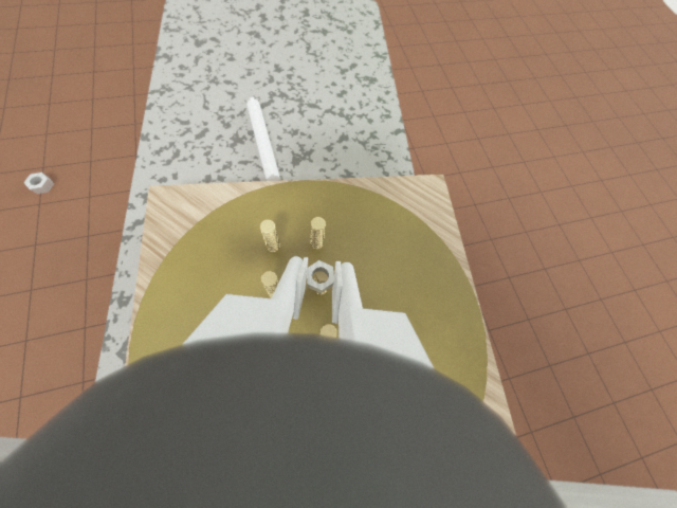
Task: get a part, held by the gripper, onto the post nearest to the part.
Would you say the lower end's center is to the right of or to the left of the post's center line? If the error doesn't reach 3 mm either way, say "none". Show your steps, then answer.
Lower end at (319, 279), post at (323, 274)
Gap along the axis ≈ 0.2 mm
Pushed straight on, it lands at (319, 279)
Its miss has a component of 2.5 px left
Scale that way ≈ 2.01 px/mm
Offset = 2.5 / 2.01 = 1.2 mm
Answer: none
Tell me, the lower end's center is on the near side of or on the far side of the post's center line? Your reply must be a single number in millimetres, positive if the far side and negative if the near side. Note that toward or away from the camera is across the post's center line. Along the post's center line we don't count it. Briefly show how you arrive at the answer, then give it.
Lower end at (319, 279), post at (323, 274)
Gap along the axis ≈ 0.2 mm
Pushed straight on, it lands at (319, 279)
Its miss has a component of 5.4 px to the near side
Scale that way ≈ 1.93 px/mm
Offset = 5.4 / 1.93 = 2.8 mm
Answer: -2.8
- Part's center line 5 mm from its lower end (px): (320, 276)
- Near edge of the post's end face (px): (322, 281)
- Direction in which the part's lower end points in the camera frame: [-0.09, 0.36, 0.93]
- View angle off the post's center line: 17°
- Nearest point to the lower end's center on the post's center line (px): (323, 274)
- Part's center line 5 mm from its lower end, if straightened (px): (320, 276)
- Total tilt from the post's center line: 0°
